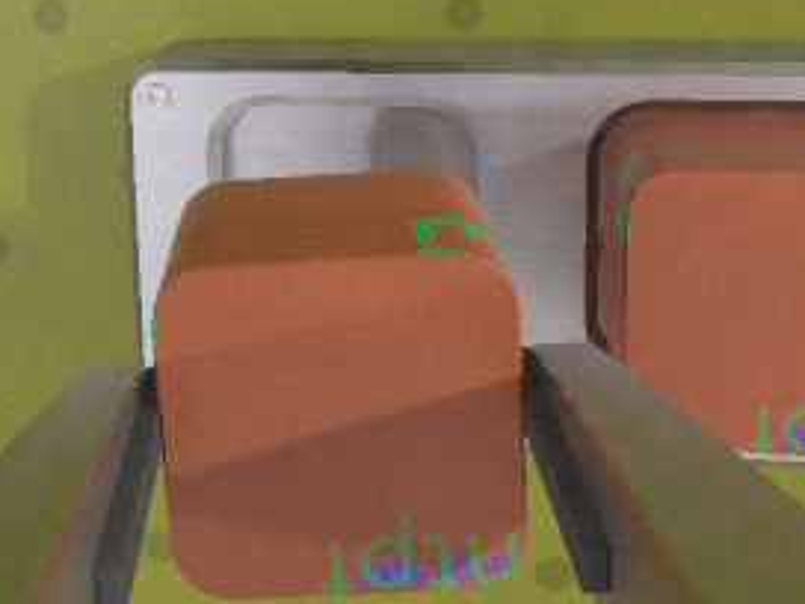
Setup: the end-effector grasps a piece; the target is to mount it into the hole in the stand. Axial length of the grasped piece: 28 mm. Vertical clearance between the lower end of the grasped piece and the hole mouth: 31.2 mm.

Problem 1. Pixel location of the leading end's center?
(334, 316)

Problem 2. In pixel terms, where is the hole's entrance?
(347, 234)

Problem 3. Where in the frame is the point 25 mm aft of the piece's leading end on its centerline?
(340, 416)

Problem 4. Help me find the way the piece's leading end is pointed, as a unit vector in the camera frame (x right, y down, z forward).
[0.02, -0.17, 0.99]

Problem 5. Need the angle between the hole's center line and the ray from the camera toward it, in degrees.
21°

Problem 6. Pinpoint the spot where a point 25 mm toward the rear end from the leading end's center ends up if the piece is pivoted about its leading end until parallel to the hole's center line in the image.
(304, 413)

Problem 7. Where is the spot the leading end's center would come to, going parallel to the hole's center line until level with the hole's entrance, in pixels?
(360, 231)

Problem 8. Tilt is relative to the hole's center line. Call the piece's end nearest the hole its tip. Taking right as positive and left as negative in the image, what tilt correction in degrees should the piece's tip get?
9°

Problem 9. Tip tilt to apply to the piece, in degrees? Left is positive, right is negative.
-9°

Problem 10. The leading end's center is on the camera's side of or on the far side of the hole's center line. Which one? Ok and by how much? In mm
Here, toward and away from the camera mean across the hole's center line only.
Camera's side, 1.2 mm

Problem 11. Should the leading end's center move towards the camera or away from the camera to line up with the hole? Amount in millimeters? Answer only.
Away, 1.2 mm

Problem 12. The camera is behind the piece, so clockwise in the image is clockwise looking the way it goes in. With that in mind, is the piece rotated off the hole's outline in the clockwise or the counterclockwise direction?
It's rotated off in the counterclockwise direction.

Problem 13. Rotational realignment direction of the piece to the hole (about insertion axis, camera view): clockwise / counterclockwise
clockwise

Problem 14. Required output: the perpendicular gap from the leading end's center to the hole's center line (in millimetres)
2.1 mm
